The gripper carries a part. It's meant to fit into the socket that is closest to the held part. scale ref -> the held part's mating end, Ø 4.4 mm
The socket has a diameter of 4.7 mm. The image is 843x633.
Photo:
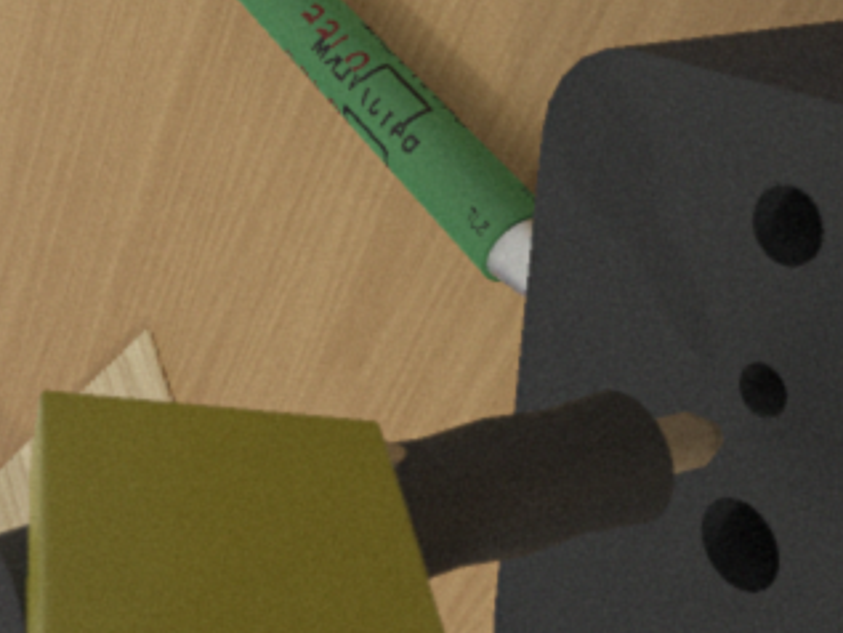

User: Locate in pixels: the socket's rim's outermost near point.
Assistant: (784, 384)
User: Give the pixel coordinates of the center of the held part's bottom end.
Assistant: (712, 434)
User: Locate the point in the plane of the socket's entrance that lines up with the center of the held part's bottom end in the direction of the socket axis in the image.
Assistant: (745, 426)
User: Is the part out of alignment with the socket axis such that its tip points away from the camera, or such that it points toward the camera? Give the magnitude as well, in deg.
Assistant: 0°
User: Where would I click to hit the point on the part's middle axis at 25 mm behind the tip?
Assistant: (462, 496)
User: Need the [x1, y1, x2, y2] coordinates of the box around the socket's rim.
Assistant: [738, 361, 787, 419]
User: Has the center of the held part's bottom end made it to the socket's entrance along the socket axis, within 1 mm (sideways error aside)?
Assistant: no
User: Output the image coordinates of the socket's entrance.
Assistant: (762, 390)
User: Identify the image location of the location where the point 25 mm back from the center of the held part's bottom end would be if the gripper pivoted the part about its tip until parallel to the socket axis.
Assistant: (462, 496)
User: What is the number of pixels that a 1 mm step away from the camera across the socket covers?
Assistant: 9.8
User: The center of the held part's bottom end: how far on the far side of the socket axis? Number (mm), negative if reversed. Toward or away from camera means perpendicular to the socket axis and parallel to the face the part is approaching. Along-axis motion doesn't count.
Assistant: +3.0
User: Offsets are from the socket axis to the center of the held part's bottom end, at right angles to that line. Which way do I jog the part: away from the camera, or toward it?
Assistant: toward
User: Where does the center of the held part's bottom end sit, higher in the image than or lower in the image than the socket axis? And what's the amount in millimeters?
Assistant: lower, 2.4 mm
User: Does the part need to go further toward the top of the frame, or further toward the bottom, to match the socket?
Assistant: Further toward the top
